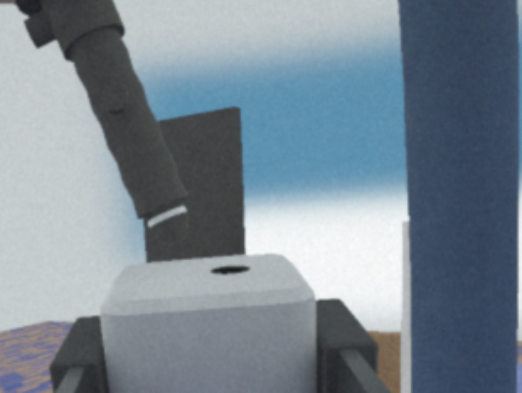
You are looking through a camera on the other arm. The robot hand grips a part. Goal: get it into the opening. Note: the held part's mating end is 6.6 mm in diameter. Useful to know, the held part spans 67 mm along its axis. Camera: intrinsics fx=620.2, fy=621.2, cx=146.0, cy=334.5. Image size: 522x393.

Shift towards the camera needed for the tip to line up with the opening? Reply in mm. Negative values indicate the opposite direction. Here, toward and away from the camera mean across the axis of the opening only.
-1.5
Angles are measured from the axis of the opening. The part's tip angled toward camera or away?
toward
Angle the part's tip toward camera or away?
away
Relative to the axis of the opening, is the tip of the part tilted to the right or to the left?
Right
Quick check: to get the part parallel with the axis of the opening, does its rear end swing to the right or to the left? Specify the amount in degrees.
19 degrees right
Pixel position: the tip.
[177, 241]
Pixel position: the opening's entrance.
[230, 269]
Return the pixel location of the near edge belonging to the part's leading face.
[175, 241]
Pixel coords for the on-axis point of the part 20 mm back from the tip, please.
[130, 128]
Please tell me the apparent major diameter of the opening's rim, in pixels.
40
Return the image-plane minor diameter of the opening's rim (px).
9
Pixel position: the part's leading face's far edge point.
[178, 241]
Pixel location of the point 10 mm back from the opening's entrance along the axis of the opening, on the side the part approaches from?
[226, 210]
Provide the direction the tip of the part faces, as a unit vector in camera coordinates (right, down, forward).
[0.39, 0.92, 0.06]
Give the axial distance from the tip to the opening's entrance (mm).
5.9
